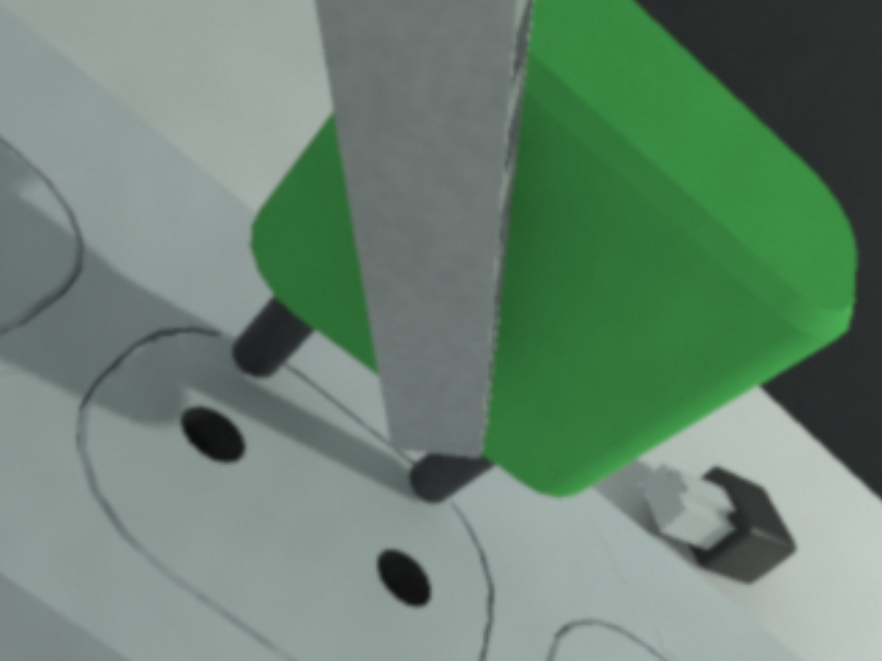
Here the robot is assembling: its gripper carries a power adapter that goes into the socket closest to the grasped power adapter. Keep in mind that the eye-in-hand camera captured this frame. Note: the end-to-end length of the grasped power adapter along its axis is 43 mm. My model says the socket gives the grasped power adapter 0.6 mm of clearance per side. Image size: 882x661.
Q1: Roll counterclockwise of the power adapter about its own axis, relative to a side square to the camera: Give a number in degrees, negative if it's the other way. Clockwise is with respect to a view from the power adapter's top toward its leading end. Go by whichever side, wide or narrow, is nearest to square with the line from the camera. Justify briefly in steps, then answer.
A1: Across its leading end, its midline runs from [233, 344] to [444, 497]
Square to the camera, that would run from [252, 325] to [430, 519]
So it's rolled about 15° counterclockwise
So: 15
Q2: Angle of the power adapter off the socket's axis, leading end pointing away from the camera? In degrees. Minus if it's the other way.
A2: 18
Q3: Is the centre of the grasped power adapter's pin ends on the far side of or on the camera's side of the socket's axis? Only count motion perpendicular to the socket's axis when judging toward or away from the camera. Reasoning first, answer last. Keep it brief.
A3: Leading end at [342, 423], socket at [311, 507]
Gap along the axis ≈ 0.7 mm
Pushed straight in, it lands at [337, 428]
Its miss has a component of 75.6 px away from the camera
Scale that way ≈ 6.89 px/mm
Offset = 75.6 / 6.89 = 11.0 mm
So: Far side
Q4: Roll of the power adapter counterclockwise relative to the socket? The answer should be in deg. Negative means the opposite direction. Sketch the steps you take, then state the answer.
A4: Across its leading end, its midline runs from [233, 344] to [444, 497]
Matched to the socket, that would run from [237, 339] to [441, 502]
So it's rolled about 3° counterclockwise
So: 3
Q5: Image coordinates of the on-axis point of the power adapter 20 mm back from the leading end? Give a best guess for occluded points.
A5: [470, 308]
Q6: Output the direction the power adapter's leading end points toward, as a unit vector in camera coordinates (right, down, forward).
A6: [-0.59, 0.46, 0.67]
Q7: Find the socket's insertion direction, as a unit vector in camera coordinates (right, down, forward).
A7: [-0.65, 0.64, 0.41]
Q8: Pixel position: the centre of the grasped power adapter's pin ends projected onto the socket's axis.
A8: [317, 502]
